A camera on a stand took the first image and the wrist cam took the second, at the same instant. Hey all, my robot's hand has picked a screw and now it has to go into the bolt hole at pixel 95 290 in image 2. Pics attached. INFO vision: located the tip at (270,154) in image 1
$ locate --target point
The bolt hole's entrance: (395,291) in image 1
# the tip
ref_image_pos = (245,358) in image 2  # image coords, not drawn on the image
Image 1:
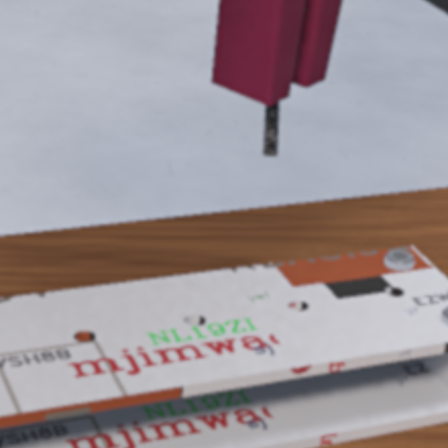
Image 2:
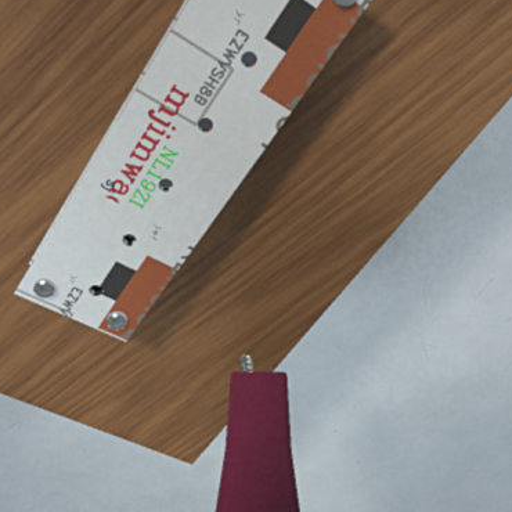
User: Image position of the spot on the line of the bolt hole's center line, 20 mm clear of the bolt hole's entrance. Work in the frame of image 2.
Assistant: (79,346)

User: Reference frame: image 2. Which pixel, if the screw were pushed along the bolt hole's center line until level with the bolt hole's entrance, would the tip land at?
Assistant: (244,337)

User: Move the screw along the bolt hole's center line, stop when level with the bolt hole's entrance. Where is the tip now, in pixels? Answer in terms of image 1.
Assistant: (266,193)

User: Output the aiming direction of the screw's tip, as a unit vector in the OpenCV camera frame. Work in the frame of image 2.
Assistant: [-0.17, -0.51, 0.85]

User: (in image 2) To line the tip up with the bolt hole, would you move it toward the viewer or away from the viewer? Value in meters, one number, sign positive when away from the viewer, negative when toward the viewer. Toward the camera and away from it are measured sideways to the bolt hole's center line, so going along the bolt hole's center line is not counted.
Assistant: -0.0123

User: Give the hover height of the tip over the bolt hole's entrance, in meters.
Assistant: 0.0077

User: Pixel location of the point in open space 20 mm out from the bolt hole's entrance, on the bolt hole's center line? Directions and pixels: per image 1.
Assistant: (409,179)
